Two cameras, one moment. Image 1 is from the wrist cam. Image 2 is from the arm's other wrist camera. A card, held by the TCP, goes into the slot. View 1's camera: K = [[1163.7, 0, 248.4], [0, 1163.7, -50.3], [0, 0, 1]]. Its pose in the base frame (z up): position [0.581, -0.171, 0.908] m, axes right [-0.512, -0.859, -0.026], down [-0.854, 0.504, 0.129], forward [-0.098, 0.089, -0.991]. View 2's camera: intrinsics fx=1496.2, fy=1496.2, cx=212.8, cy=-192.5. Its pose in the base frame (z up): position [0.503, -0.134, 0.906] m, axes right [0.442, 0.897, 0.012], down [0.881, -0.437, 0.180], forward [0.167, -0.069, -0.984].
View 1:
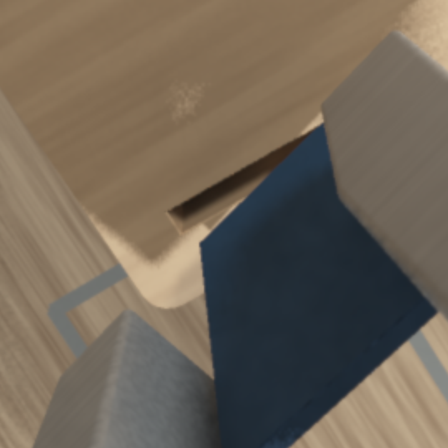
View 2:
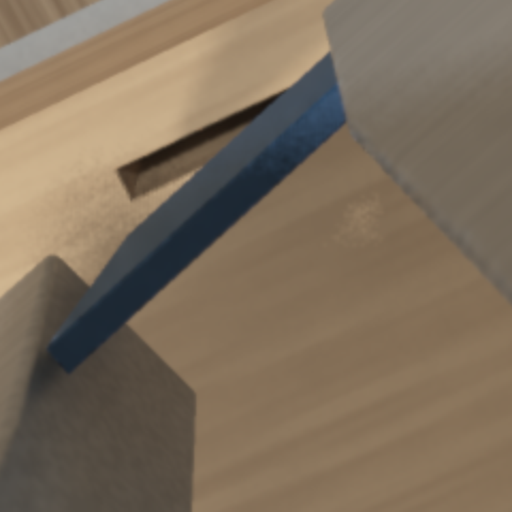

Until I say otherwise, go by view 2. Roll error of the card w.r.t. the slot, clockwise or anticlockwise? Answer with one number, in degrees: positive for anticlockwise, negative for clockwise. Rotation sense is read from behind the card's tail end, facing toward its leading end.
17
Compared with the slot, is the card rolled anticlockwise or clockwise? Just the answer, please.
anticlockwise
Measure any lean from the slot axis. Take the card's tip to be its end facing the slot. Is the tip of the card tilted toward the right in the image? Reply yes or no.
yes
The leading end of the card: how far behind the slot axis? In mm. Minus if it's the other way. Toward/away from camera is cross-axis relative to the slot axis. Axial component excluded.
1
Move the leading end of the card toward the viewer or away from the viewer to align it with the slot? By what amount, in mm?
1 mm toward
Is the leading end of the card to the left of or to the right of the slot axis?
left
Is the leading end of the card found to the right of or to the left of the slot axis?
left
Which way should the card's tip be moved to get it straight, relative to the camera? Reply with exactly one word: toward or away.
toward
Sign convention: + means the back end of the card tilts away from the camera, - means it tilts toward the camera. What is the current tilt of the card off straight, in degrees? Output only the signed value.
-9
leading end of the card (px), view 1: [284, 171]
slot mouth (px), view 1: [273, 166]
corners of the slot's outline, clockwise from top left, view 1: [167, 212], [368, 98], [381, 120], [181, 233]
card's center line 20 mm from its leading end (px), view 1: [314, 293]
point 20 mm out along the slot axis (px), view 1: [285, 256]
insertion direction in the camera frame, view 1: [-0.03, -0.22, 0.97]
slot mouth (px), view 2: [257, 122]
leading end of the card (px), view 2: [245, 145]
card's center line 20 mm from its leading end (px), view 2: [222, 191]
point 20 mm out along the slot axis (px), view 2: [255, 205]
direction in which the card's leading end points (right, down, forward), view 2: [0.10, 0.07, 0.99]
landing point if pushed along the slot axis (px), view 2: [245, 132]
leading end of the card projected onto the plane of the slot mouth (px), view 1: [282, 158]
